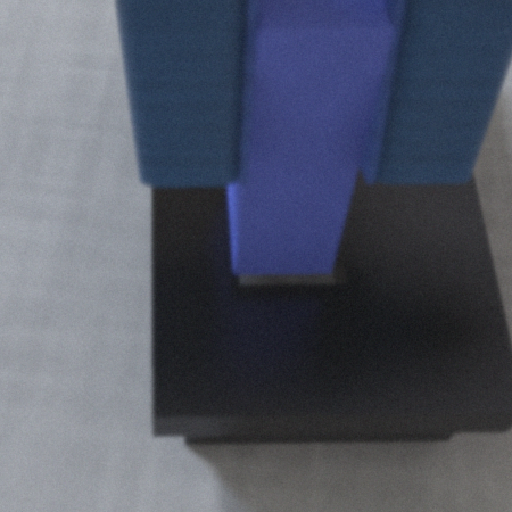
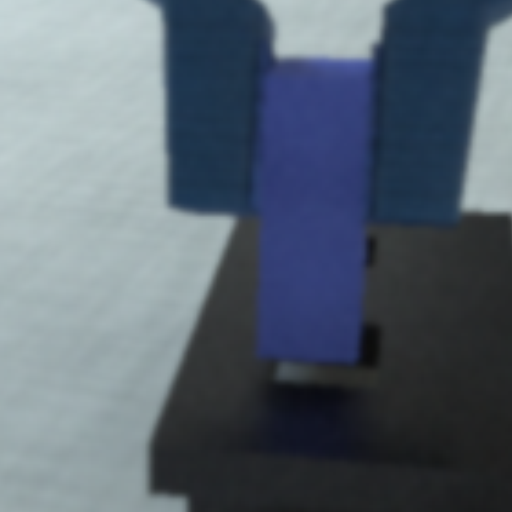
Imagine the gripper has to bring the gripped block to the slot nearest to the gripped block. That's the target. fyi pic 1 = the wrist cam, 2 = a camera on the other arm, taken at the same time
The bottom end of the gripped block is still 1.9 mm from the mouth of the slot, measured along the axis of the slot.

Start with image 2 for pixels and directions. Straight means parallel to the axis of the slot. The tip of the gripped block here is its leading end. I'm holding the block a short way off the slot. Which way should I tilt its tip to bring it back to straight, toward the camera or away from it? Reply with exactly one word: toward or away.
away

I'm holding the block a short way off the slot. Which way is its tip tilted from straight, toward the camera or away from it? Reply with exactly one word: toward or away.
toward

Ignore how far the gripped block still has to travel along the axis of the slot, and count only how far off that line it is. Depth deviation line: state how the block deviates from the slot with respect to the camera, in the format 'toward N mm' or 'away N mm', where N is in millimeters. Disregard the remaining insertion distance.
toward 1 mm
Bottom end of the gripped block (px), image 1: [276, 225]
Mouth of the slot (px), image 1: [288, 225]
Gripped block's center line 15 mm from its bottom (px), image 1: [293, 121]
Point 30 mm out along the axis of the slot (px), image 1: [334, 12]
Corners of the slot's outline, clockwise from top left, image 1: [233, 171], [332, 170], [347, 283], [240, 284]
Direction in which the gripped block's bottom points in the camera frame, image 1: [0.00, 0.55, 0.84]
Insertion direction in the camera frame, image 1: [0.00, 0.45, 0.89]
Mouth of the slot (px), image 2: [326, 350]
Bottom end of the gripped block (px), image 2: [311, 340]
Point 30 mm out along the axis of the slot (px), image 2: [335, 89]
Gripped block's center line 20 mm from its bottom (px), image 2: [318, 162]
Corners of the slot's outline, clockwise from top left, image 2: [281, 318], [382, 324], [376, 387], [265, 379]
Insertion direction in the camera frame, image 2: [0.02, 0.92, 0.39]
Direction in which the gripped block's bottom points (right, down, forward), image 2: [-0.01, 0.96, 0.28]
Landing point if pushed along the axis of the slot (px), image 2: [310, 355]
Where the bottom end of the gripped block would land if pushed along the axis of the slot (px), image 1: [274, 234]

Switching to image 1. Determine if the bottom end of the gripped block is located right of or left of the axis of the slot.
Left

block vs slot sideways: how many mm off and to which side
1 mm, left
